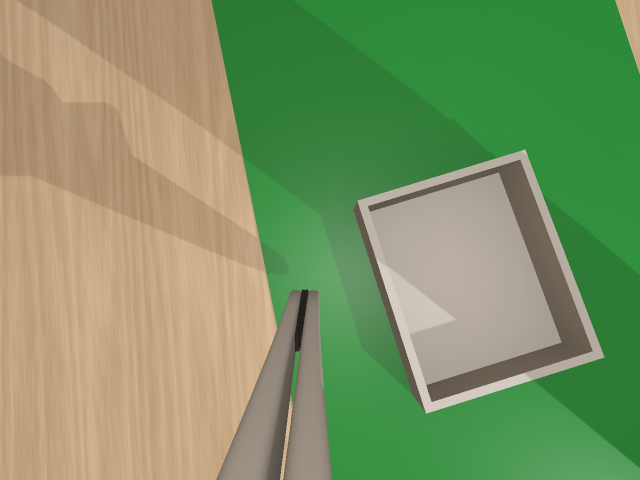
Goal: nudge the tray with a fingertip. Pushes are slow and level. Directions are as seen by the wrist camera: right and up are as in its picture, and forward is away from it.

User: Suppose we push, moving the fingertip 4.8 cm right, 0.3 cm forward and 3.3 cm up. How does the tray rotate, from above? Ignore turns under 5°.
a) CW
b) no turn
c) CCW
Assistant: a

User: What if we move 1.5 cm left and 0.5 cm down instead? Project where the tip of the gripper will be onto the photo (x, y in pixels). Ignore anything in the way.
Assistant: (275, 305)
